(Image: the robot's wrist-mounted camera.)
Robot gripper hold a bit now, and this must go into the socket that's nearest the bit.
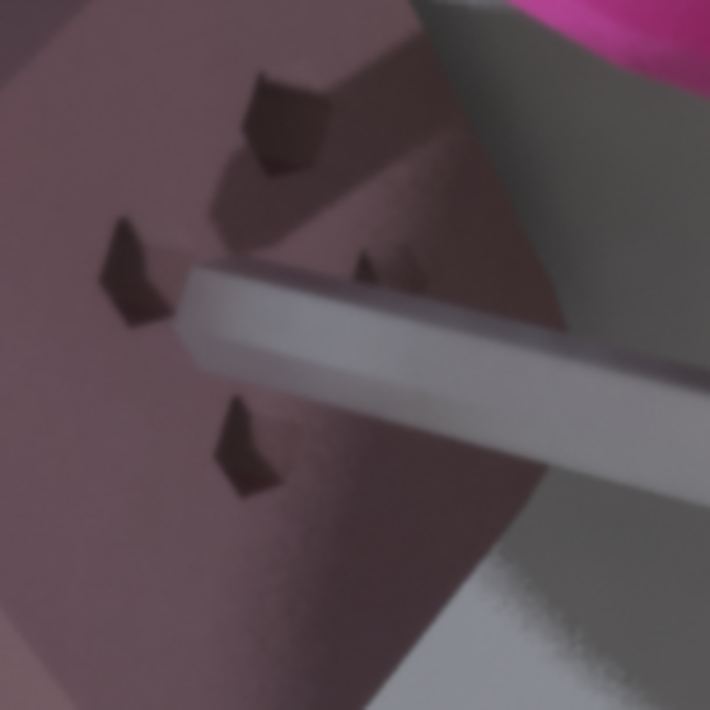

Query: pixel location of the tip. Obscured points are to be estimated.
(213, 309)
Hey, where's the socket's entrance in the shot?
(149, 267)
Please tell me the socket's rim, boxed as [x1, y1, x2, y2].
[99, 206, 197, 327]
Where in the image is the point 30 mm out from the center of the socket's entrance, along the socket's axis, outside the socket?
(700, 384)
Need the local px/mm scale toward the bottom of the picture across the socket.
22.9
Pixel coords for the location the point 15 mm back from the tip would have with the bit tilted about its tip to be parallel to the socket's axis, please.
(485, 368)
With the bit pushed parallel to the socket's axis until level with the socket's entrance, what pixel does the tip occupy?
(128, 290)
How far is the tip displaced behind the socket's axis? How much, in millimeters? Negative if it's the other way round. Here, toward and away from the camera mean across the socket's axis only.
-0.9
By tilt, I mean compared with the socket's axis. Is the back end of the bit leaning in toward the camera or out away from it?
away
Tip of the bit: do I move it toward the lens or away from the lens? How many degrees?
Away from the lens, 2°
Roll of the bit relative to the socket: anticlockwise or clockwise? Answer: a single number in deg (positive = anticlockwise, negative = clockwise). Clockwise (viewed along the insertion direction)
0
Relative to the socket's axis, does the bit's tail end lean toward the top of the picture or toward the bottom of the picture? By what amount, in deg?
2° down
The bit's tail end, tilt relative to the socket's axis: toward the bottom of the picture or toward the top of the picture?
Down
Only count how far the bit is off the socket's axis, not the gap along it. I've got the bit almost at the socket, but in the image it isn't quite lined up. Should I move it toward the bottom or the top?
top
